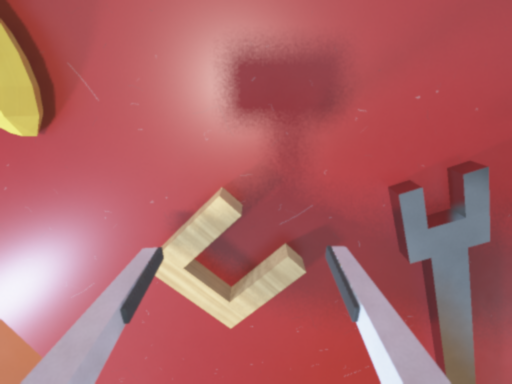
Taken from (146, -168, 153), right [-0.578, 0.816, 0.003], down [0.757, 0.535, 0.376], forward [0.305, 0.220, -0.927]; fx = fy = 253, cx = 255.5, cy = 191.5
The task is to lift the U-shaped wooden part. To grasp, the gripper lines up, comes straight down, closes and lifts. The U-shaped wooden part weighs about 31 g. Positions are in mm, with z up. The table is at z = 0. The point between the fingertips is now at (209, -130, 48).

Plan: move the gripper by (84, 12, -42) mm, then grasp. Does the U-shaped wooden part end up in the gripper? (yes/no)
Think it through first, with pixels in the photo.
Open fingertips: (144, 302) and (249, 301)
Their height above the table: 6 mm
Way in: a finger hits the U-shaped wooden part at (250, 313).
Answer: no
